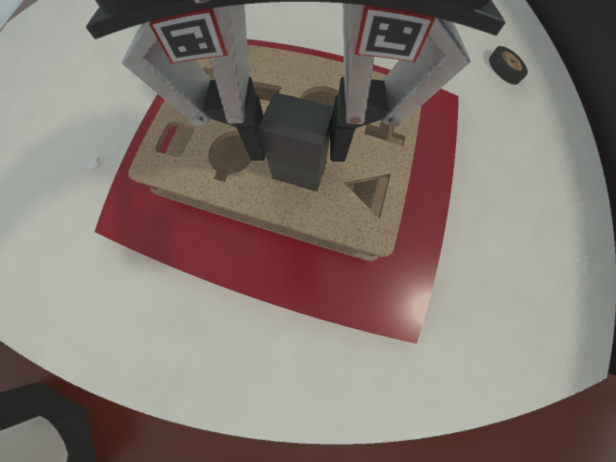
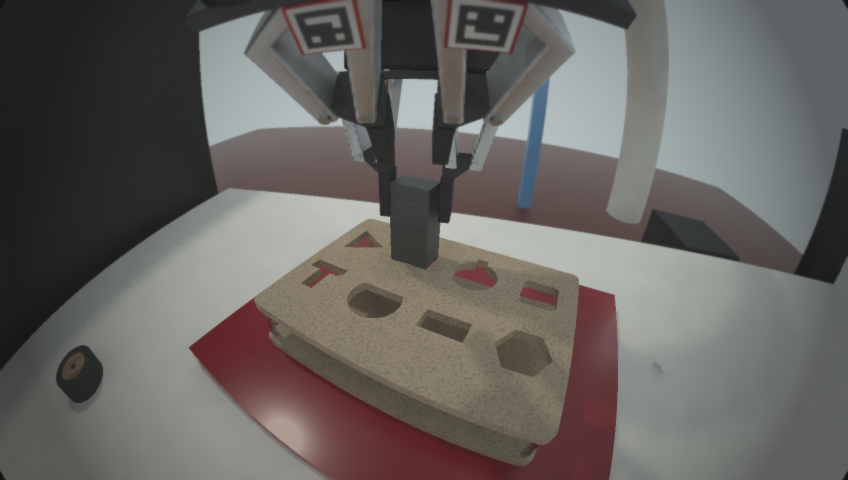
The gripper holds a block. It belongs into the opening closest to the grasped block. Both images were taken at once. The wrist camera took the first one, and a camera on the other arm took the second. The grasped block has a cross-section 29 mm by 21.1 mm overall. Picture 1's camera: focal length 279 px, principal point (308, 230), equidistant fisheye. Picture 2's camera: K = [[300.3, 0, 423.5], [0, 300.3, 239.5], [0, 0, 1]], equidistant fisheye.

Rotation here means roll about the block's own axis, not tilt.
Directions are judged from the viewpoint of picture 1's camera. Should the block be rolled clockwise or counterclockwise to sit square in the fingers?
Counterclockwise

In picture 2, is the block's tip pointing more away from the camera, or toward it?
Away

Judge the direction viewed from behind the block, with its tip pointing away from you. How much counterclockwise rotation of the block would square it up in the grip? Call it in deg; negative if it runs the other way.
16

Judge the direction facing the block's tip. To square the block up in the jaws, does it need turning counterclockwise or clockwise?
Clockwise

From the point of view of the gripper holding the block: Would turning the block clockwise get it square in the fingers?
No
